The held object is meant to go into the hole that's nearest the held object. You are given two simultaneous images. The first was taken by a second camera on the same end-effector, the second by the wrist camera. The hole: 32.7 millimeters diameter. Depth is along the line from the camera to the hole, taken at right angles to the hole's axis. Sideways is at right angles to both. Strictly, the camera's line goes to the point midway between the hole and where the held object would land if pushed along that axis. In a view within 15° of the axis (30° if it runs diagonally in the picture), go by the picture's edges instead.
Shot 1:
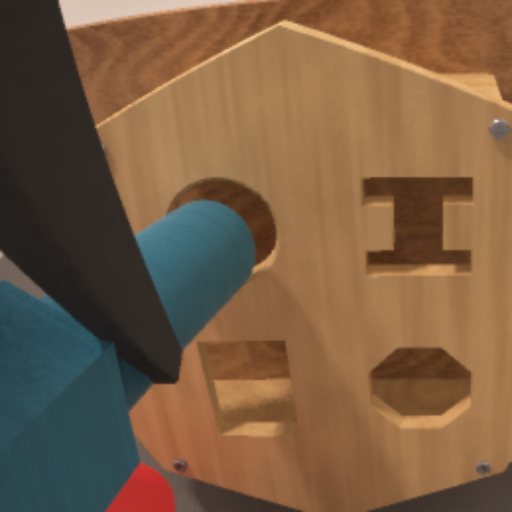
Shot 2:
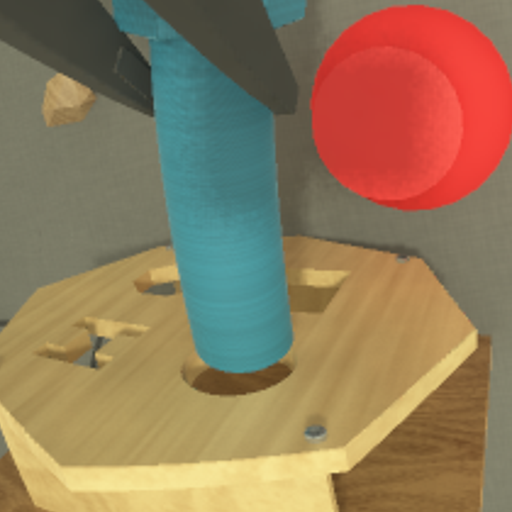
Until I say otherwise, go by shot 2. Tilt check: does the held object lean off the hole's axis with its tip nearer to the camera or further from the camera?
Further
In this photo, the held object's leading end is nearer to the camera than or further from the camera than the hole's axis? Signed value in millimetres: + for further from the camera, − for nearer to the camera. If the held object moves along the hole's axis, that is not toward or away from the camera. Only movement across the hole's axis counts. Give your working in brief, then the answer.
Shot 2: tip at x=245, y=344, hole at x=238, y=363
Shot 1: tip at x=209, y=248, hole at x=221, y=233
Let g be the gap along the axis, d the offset away from shot 2's camera, and s the offset to the right in shot 2
s ≈ 2.9 mm
In shot 2 it looks 5.2 mm out along the axis: 0.88 g + 0.48 d = 5.2
In shot 1 it looks -0.8 mm across the axis (right is positive): 0.91 d - 0.41 s = -0.8
Solving: g = 5.7 mm, d = 0.4 mm
Answer: 0.4
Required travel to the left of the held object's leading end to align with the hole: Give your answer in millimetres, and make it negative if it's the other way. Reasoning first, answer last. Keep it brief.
Tip at x=245, y=344, hole at x=238, y=363
Gap along the axis ≈ 5.7 mm
Pushed straight in, it lands at x=248, y=361
Its miss has a component of 9.7 px to the right
Scale that way ≈ 3.31 px/mm
Offset = 9.7 / 3.31 = 2.9 mm
Answer: 2.9
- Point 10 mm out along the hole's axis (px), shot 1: x=212, y=249
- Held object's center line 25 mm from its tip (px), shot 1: x=174, y=277
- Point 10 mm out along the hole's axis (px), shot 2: x=232, y=333
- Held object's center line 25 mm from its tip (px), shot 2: x=232, y=271
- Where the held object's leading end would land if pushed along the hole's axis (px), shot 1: x=214, y=239
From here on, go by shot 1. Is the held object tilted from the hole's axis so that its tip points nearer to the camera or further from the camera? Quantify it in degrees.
5 degrees further
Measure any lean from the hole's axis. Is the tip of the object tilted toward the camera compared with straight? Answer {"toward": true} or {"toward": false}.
{"toward": false}
